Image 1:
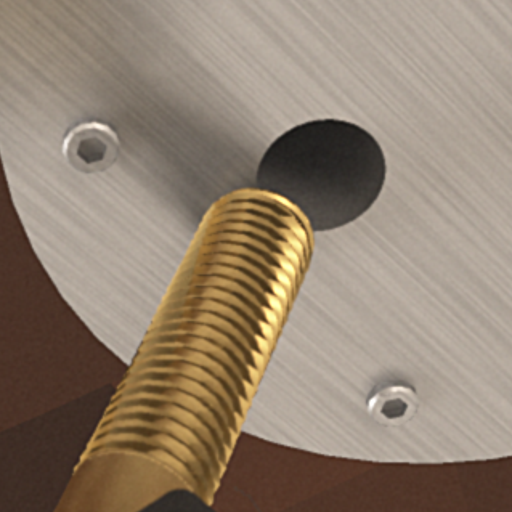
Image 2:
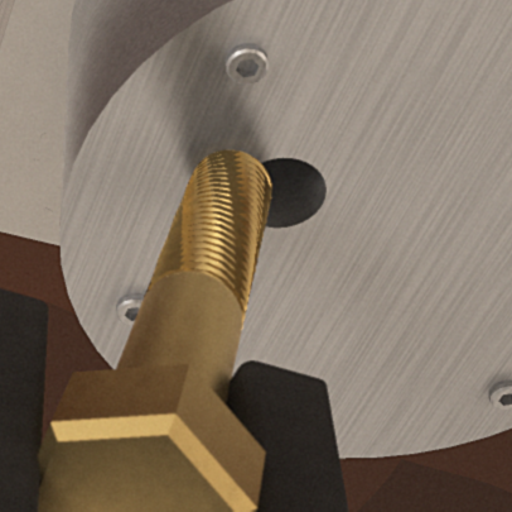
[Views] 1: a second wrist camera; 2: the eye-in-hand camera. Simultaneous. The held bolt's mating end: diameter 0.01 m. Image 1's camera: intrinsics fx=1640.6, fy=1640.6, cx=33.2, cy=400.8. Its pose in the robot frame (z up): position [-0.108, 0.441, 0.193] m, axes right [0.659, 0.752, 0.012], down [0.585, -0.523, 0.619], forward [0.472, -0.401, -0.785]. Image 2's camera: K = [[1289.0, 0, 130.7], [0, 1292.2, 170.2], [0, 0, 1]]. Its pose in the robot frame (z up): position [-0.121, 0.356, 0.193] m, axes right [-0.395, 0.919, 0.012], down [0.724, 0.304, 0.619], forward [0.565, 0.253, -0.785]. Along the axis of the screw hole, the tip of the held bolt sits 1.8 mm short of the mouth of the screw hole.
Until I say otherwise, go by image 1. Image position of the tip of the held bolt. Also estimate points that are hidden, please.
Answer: (259, 234)
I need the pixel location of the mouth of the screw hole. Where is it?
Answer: (320, 176)
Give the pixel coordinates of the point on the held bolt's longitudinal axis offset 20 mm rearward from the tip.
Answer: (195, 374)
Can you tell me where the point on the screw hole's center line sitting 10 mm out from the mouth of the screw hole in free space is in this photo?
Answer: (339, 240)
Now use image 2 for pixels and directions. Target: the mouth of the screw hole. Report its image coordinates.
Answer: (281, 193)
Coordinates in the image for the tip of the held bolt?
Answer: (230, 187)
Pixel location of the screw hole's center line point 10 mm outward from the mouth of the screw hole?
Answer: (290, 248)
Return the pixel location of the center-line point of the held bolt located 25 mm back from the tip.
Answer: (204, 273)
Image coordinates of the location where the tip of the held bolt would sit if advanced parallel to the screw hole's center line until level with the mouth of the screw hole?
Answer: (229, 177)
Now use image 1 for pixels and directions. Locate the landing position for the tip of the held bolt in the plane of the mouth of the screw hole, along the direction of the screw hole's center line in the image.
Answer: (257, 223)
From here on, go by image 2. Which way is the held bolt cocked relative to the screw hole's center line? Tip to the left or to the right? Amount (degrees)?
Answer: Right, 8°
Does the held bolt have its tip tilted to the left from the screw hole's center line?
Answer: No
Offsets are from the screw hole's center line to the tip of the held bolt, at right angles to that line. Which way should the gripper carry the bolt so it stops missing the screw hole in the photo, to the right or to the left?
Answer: It should carry it to the right.
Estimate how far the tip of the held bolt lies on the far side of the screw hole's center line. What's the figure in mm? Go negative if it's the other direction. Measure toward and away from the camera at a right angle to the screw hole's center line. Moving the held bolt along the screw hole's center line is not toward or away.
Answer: -4
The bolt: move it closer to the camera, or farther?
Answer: Farther
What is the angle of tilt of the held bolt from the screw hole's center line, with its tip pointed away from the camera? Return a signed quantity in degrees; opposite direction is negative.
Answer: 20
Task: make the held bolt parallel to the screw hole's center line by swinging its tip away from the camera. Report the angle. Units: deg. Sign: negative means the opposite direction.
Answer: -20
